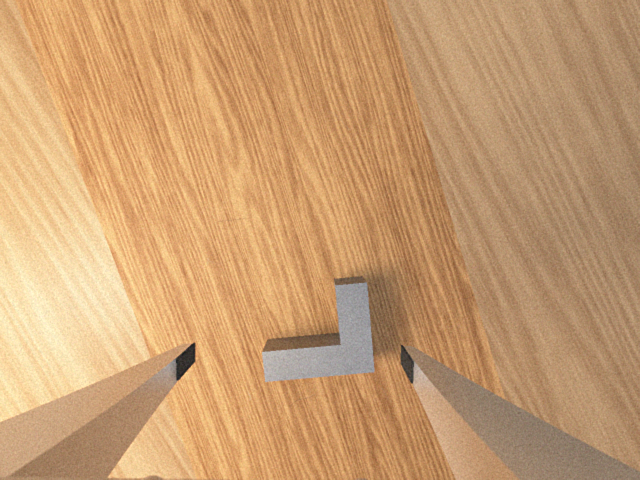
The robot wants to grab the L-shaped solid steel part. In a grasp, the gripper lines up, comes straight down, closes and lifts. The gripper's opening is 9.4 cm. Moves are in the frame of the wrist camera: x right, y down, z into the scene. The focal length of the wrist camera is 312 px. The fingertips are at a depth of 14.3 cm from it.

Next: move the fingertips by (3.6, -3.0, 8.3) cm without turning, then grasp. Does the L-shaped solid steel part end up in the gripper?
No.
